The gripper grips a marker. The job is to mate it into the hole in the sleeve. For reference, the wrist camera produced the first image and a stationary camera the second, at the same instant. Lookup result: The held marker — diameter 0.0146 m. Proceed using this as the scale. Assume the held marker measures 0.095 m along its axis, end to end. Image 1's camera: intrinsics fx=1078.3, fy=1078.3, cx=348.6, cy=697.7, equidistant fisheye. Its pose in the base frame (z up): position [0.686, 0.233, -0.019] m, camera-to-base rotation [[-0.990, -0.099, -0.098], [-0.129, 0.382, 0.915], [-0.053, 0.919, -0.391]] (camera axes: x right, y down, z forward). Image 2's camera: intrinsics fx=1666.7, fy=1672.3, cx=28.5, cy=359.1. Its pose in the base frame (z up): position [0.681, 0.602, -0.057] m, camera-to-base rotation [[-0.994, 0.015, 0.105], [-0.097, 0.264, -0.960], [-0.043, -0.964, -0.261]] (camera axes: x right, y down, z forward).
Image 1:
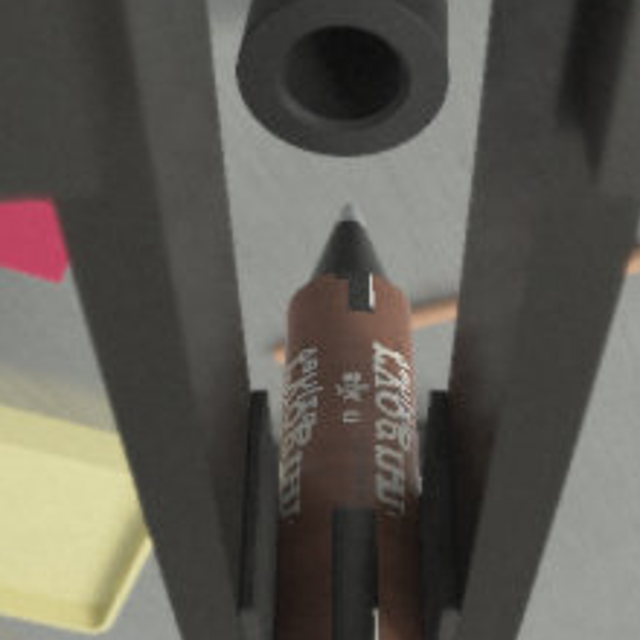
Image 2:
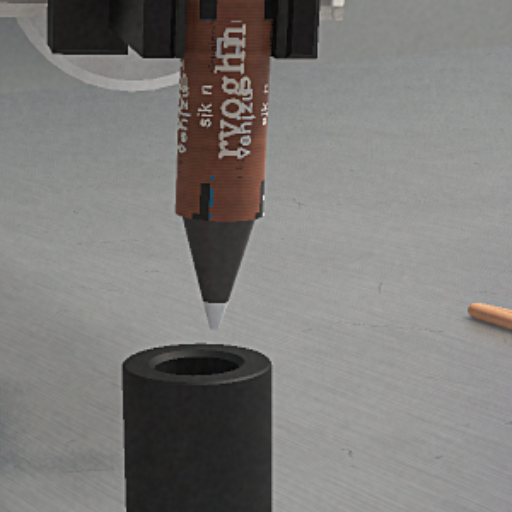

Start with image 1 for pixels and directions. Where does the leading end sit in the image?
[349, 207]

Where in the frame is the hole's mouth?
[341, 79]

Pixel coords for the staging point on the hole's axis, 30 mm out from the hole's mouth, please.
[325, 232]

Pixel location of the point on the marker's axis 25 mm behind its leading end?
[349, 349]

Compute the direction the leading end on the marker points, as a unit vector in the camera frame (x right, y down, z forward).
[0.00, -0.92, 0.39]

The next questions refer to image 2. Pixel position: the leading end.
[214, 328]

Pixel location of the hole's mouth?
[196, 362]

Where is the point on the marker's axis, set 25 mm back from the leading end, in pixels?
[220, 181]

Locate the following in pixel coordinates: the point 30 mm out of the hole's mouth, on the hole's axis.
[193, 195]

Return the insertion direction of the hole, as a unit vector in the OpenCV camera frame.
[0.04, 0.96, 0.26]

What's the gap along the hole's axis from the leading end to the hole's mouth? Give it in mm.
9.6 mm

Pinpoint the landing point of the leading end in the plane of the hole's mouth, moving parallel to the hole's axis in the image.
[215, 383]

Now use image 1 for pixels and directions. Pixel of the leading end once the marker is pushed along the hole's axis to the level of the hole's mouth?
[352, 162]

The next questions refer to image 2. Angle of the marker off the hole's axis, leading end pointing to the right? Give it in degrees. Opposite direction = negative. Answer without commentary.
-3

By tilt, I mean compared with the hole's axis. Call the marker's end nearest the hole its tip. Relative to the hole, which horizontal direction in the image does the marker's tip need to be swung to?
Right

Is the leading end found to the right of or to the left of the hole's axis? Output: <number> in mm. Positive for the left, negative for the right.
-3.2

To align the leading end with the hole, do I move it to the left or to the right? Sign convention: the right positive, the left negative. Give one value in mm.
-3.2

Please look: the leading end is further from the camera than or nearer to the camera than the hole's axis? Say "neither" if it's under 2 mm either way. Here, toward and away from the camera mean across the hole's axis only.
nearer

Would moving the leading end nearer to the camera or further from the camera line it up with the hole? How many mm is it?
13.7 mm further
